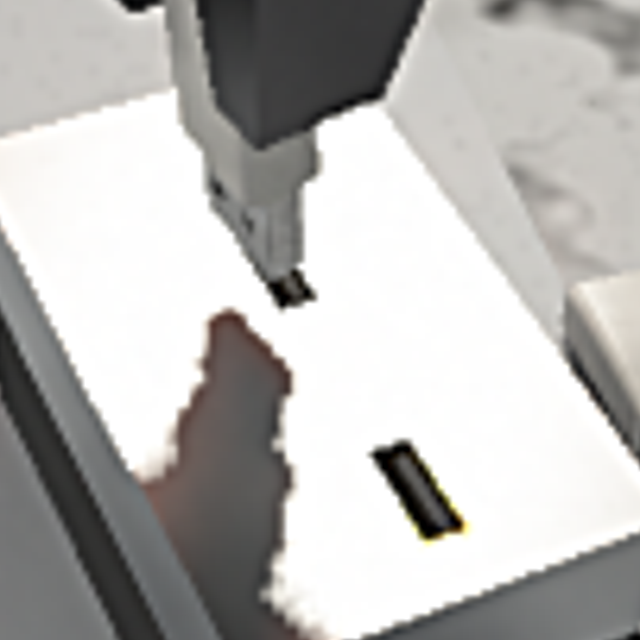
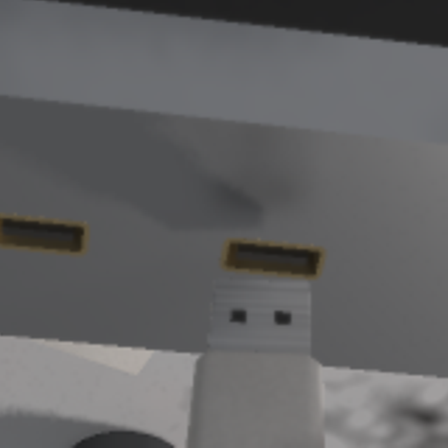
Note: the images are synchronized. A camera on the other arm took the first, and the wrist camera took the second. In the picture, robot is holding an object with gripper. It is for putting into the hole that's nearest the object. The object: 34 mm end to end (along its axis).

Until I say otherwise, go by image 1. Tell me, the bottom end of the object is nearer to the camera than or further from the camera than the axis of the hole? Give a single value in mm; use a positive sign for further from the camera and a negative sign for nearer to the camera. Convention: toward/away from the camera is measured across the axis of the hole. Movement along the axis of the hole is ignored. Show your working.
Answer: Image 1: tip at (256, 235), hole at (275, 267)
Image 2: tip at (261, 292), hole at (272, 258)
Let g be the gap along the axis, d the offset away from image 1's camera, and s the offset to the right in image 1
s ≈ -2.0 mm
In image 1 it looks 3.2 mm out along the axis: 0.7 g + 0.71 d + 0.01 s = 3.2
In image 2 it looks -1.5 mm across the axis (right is positive): 0.82 d - 0.57 s = -1.5
Solving: g = 7.9 mm, d = -3.2 mm
Final answer: -3.2
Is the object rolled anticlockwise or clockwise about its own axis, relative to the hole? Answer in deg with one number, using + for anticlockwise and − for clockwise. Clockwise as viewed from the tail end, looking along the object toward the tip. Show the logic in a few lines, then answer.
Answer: Across its tip, its midline runs from (236, 244) to (275, 225)
Matched to the hole, that would run from (235, 242) to (277, 227)
So it's rolled about 8° anticlockwise
Final answer: +8
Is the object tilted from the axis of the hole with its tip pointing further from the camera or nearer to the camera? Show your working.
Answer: Tip at (256, 235)
10 mm back along its center line: (250, 166)
If it were straight, that would be at (257, 159)
The difference has a component of 6.3 px nearer to the camera
At about 7.16 px/mm, that's 6.3 / 7.16 = 0.9 mm
Its tail end leans asin(0.9 / 10) = 5° that way, so its tip points further from the camera
Final answer: further
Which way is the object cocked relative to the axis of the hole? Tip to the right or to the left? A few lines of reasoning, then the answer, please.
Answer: Tip at (256, 235)
10 mm back along its center line: (250, 166)
If it were straight, that would be at (257, 159)
The difference has a component of 6.1 px to the left
At about 10.65 px/mm, that's 6.1 / 10.65 = 0.6 mm
Its tail end leans asin(0.6 / 10) = 3° that way, so its tip points to the right
Final answer: right
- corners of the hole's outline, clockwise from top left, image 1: (229, 235), (272, 222), (322, 301), (278, 314)
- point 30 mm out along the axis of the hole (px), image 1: (280, 36)
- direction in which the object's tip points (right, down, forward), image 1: [0.01, 0.56, 0.83]
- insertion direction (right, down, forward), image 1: [-0.05, 0.63, 0.77]
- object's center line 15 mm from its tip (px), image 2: (257, 402)
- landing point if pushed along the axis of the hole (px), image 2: (261, 240)
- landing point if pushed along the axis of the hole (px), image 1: (255, 289)
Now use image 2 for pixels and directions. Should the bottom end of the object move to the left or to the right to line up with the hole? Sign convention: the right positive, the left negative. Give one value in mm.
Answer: +1.5
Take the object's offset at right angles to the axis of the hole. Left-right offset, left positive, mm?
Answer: 1.5 mm
